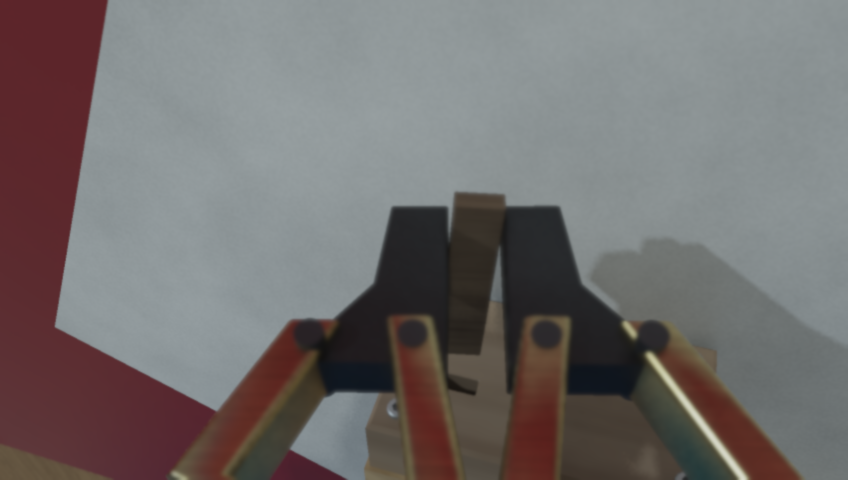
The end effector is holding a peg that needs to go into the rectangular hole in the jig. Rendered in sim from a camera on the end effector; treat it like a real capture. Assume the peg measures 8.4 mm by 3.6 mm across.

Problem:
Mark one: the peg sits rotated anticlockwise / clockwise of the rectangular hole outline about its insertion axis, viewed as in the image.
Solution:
anticlockwise
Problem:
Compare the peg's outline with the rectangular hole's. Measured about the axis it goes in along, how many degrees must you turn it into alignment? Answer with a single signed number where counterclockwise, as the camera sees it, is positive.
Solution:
-15 degrees
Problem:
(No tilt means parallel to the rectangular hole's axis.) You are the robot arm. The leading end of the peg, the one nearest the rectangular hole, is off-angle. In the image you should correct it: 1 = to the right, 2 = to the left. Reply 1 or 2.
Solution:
1
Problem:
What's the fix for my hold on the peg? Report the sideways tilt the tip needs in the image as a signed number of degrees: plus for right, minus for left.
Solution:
3°
